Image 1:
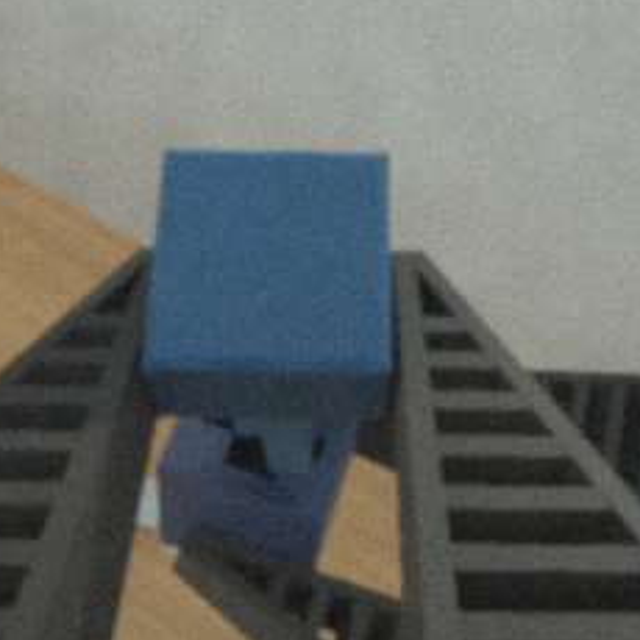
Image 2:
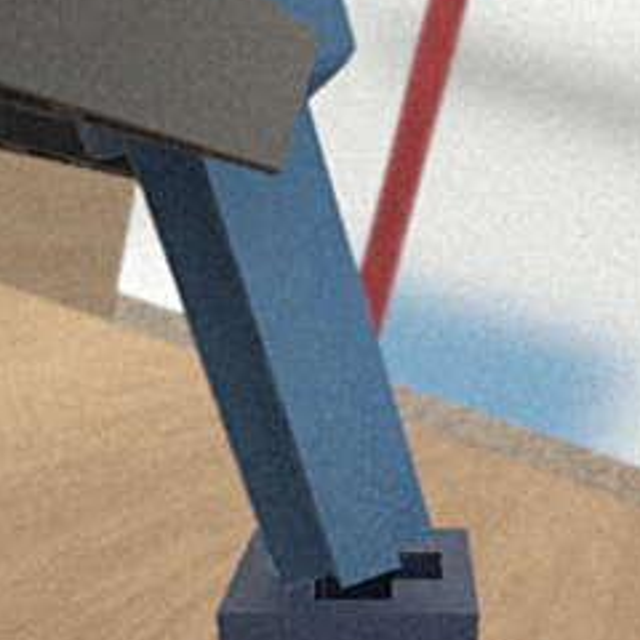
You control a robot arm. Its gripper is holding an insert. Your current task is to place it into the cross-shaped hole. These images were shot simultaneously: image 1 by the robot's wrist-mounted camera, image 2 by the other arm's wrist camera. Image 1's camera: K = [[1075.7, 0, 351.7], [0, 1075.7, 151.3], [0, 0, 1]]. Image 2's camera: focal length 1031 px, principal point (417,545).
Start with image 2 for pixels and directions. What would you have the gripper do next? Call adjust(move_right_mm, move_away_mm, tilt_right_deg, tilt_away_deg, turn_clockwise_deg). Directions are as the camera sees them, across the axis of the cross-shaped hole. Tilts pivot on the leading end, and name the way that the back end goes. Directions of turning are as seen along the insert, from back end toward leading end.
adjust(0.1, 4.0, 16, -2, 17)
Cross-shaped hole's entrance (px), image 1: (268,417)
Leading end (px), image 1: (293,415)
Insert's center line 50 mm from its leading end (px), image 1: (279,309)
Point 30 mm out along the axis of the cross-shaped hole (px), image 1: (280,311)
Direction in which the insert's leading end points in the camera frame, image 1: [-0.01, 0.47, 0.88]
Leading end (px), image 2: (353,555)
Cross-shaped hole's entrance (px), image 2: (355,565)
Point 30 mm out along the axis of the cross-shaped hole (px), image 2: (349,300)
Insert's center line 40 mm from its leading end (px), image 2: (236,188)
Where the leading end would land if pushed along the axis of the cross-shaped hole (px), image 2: (354,578)
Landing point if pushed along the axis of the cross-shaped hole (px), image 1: (292,423)
